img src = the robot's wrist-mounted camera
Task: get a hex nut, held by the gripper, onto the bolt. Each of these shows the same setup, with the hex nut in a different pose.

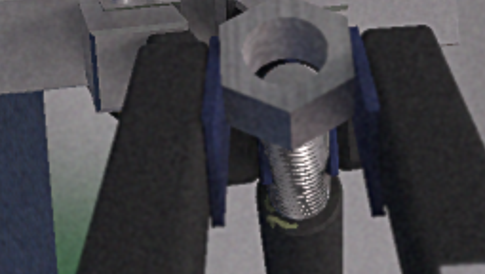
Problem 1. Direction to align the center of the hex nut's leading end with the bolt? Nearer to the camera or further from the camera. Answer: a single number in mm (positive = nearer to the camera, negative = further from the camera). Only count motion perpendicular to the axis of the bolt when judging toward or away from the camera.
-6.3
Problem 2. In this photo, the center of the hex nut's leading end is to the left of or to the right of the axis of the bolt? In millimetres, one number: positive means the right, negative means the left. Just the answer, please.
-0.5
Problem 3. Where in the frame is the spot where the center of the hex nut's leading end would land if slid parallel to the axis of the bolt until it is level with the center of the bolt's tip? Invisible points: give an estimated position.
x=291, y=134
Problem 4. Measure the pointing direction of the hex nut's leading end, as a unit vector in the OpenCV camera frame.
[0.07, 0.70, 0.71]

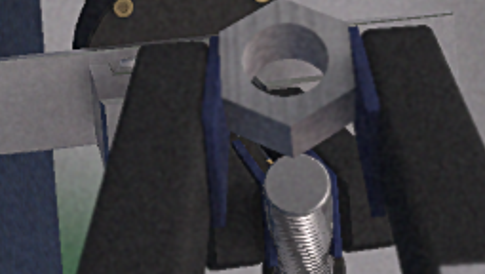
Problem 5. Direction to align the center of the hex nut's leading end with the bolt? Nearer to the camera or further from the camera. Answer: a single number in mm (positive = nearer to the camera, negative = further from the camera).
-0.1
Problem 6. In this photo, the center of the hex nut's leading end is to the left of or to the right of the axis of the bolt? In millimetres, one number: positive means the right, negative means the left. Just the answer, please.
0.0
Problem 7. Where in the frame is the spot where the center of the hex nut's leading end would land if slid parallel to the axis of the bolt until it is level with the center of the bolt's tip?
x=296, y=183
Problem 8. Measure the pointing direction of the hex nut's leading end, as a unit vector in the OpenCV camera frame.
[0.09, 0.62, 0.78]

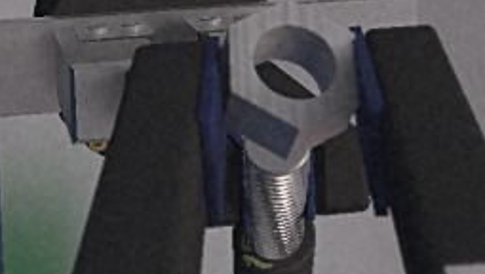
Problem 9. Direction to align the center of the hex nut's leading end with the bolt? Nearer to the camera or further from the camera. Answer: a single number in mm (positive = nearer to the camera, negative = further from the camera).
-5.3
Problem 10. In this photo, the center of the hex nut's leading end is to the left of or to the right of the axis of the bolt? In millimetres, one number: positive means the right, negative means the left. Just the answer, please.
0.3
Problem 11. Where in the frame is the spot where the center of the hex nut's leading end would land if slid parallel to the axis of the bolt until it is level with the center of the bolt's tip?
x=278, y=176
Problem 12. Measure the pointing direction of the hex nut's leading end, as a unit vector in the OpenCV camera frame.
[-0.16, 0.61, 0.77]

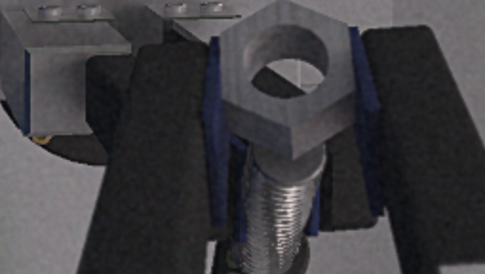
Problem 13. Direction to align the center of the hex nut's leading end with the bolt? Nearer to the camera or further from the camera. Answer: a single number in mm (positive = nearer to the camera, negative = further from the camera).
6.2
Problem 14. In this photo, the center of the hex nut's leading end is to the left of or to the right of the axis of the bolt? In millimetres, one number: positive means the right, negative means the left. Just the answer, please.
-1.6
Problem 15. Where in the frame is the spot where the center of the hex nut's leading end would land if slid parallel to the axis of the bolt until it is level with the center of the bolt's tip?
x=286, y=103
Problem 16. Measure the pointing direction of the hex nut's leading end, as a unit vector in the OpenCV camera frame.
[0.08, 0.61, 0.79]

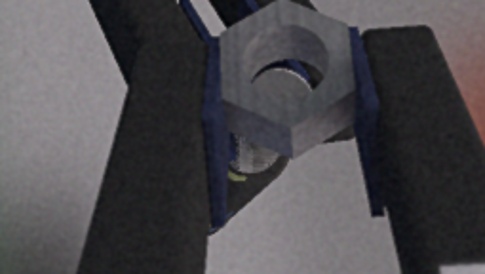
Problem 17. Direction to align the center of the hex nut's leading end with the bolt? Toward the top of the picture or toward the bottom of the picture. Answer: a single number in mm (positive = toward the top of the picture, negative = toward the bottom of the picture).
0.2
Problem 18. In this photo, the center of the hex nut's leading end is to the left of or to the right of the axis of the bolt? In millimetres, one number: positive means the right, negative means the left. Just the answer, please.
0.0
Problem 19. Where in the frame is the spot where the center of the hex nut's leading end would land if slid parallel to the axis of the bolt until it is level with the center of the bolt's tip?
x=280, y=105
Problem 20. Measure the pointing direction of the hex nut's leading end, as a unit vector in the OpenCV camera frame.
[0.08, 0.61, 0.79]

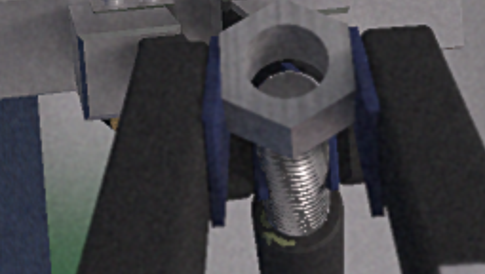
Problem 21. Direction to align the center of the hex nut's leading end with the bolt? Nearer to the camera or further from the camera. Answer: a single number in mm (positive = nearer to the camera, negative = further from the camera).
0.0
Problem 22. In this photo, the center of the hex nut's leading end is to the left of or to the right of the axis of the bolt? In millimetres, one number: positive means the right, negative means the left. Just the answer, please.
0.0
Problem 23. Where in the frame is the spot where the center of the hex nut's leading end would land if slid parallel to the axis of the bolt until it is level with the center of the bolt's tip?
x=289, y=102
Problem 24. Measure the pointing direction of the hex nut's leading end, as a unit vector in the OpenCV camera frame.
[0.08, 0.61, 0.79]

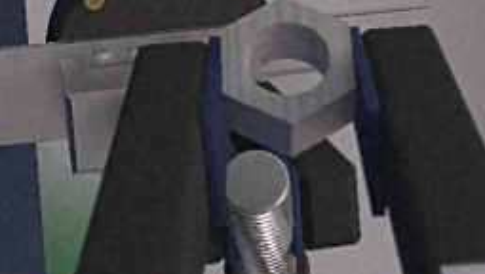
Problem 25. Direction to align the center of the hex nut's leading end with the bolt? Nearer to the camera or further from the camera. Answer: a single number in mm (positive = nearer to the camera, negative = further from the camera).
1.0
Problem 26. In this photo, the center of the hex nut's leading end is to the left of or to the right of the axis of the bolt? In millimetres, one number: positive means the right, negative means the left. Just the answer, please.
5.5
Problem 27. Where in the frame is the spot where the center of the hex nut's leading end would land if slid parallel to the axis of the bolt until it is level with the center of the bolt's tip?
x=293, y=169
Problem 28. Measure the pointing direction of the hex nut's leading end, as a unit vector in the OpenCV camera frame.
[0.04, 0.64, 0.77]

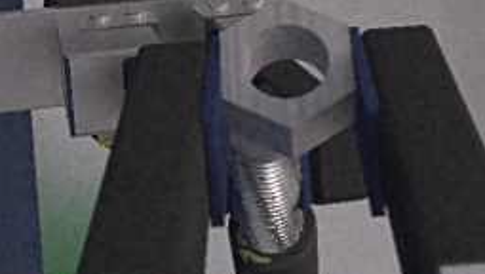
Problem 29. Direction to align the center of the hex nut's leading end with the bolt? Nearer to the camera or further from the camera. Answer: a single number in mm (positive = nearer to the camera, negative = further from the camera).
-1.2
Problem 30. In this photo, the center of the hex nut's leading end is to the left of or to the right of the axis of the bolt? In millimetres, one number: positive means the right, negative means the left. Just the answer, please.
3.9
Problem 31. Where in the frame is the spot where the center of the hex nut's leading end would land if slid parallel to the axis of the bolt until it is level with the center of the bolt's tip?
x=291, y=133
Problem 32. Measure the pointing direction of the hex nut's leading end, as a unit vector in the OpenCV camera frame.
[0.07, 0.61, 0.79]
